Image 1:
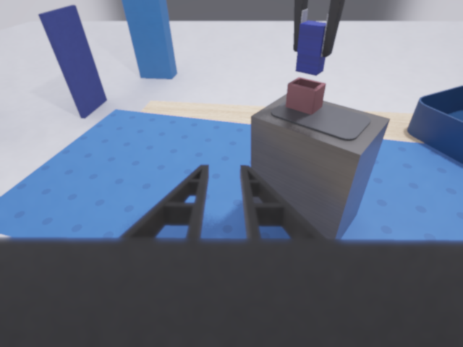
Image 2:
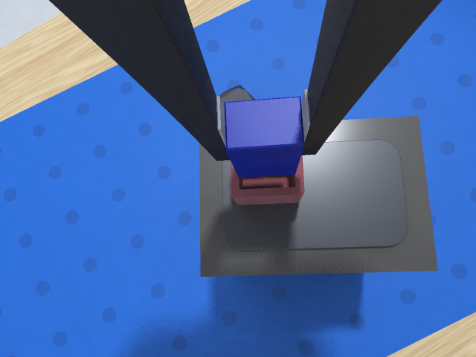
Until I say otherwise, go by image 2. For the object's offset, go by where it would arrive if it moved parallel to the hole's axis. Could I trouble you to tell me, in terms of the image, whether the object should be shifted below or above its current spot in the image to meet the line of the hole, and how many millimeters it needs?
Below, 1.9 mm
